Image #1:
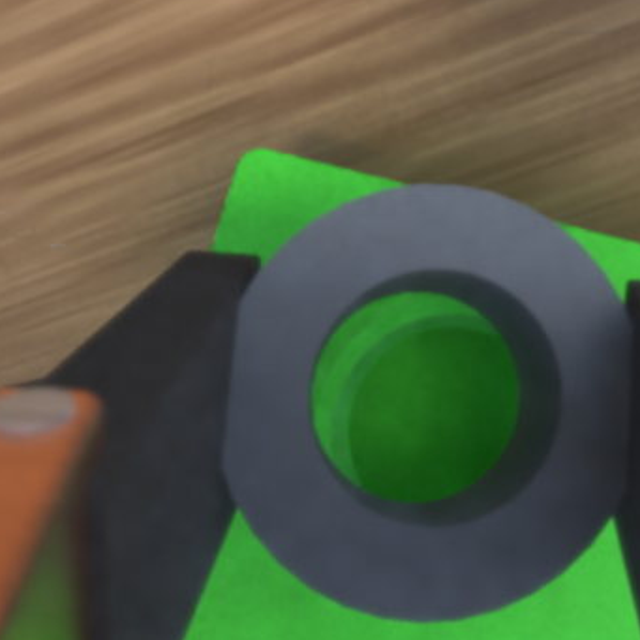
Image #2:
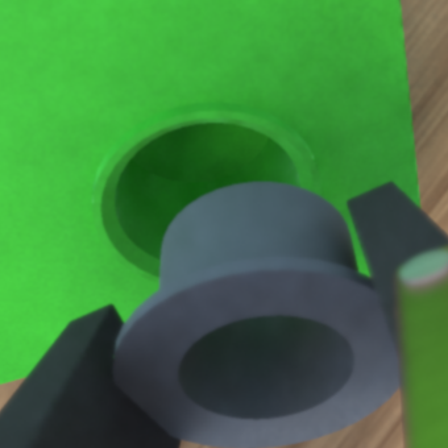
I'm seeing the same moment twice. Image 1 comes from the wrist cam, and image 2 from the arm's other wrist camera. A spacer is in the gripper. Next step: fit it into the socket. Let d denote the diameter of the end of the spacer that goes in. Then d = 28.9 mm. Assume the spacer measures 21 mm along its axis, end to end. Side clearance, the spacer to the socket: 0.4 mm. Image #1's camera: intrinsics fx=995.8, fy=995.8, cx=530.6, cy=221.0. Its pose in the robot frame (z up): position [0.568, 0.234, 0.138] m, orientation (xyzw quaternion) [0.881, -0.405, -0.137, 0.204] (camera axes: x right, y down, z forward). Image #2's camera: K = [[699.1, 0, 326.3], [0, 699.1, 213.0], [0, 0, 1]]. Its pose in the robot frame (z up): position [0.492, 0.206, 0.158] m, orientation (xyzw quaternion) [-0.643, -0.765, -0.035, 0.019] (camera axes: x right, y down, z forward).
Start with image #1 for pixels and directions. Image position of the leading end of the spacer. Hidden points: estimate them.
[417, 395]
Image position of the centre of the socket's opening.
[454, 435]
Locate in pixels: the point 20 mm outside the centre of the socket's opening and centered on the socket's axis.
[457, 442]
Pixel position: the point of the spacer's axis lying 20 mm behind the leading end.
[437, 395]
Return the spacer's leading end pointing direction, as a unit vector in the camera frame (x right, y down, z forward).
[-0.20, 0.17, 0.96]
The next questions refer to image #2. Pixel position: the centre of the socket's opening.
[211, 208]
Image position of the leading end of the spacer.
[258, 254]
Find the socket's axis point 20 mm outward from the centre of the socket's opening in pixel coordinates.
[227, 299]
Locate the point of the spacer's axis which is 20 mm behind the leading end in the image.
[267, 362]
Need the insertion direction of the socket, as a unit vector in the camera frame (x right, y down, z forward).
[-0.23, -0.63, 0.74]
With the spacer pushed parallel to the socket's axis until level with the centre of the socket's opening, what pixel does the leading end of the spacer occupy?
[249, 215]
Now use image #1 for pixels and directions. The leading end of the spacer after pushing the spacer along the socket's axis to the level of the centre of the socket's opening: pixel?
[418, 395]
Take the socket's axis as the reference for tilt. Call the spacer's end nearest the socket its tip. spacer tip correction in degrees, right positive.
6
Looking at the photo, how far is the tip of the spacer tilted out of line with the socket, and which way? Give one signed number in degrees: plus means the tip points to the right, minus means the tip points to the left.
-6°
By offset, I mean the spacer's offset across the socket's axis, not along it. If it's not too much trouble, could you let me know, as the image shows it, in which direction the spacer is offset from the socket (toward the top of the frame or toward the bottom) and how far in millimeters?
Toward the top of the frame, 5 mm
